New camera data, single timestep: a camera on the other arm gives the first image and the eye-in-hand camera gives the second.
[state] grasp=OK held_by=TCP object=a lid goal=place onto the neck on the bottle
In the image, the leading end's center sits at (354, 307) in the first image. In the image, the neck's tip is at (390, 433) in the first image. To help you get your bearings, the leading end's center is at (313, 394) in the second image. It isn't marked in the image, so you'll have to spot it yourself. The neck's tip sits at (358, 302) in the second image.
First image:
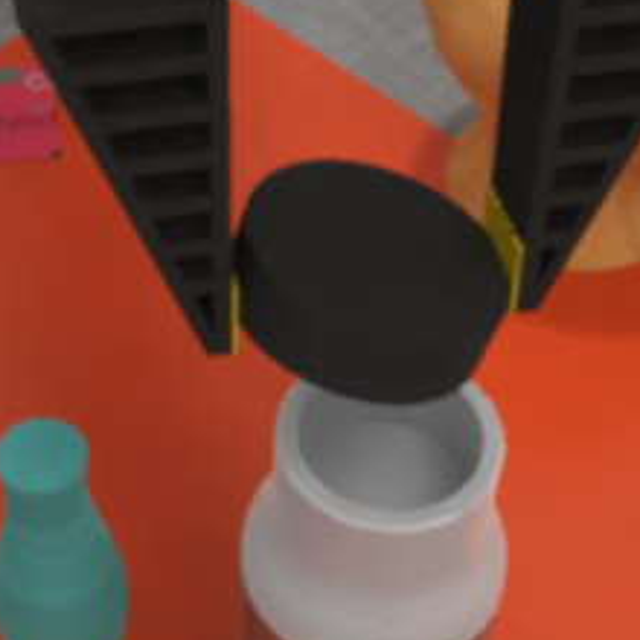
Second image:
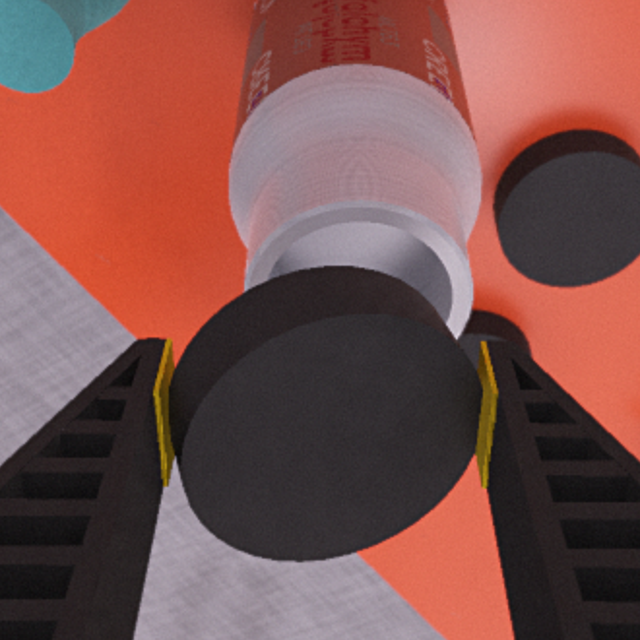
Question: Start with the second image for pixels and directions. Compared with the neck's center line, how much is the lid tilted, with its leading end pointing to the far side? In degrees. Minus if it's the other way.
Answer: 4.3
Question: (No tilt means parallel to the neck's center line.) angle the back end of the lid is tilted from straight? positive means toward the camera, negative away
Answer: +4.3°
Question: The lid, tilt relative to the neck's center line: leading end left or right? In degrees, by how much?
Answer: 16.3° left
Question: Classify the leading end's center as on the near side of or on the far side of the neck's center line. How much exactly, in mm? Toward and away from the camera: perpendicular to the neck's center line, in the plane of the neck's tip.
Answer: 5.1 mm to the near side
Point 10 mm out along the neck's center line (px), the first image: (394, 398)
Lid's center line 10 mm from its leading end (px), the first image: (373, 262)
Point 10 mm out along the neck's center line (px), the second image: (359, 337)
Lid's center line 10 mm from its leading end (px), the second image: (332, 434)
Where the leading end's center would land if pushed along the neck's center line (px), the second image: (316, 279)
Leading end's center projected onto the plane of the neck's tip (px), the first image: (342, 418)
